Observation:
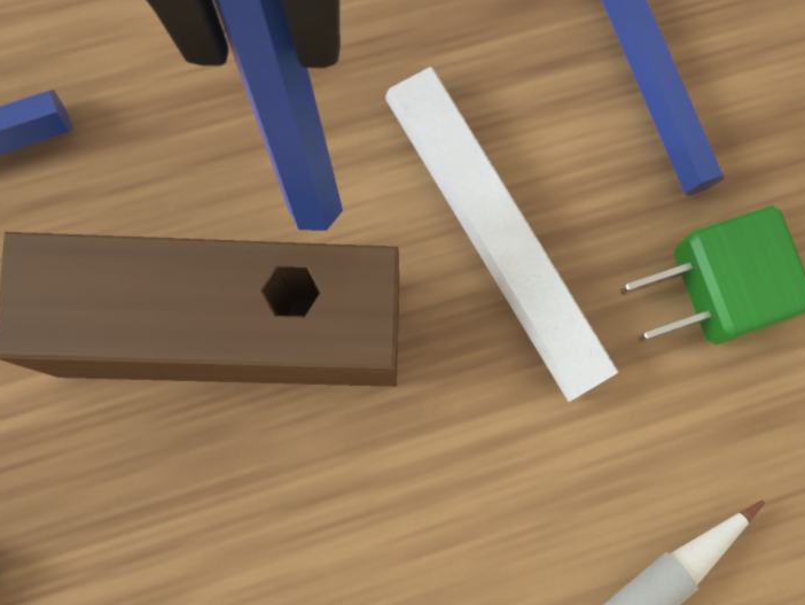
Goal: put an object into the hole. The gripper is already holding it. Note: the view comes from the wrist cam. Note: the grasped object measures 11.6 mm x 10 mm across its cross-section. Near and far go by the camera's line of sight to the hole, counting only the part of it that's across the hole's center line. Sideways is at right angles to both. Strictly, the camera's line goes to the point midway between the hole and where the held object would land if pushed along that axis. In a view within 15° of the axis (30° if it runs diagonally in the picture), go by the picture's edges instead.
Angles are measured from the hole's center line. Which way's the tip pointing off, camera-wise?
Toward the camera.
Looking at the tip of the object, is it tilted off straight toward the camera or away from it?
Toward
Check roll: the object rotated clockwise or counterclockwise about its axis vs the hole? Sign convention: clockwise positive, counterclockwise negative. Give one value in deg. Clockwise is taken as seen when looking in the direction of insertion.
+2
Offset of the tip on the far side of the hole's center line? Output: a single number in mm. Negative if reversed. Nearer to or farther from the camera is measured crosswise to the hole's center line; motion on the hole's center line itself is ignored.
+12.5
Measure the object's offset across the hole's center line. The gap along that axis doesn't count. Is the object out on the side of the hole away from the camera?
Yes
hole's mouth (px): (291, 291)
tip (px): (315, 210)
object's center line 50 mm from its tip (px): (256, 13)
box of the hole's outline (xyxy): [263, 266, 318, 316]
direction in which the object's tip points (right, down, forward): [0.01, 0.39, 0.92]
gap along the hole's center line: 4.9 mm
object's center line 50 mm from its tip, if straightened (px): (277, 95)
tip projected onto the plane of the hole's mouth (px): (317, 217)
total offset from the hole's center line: 16.9 mm
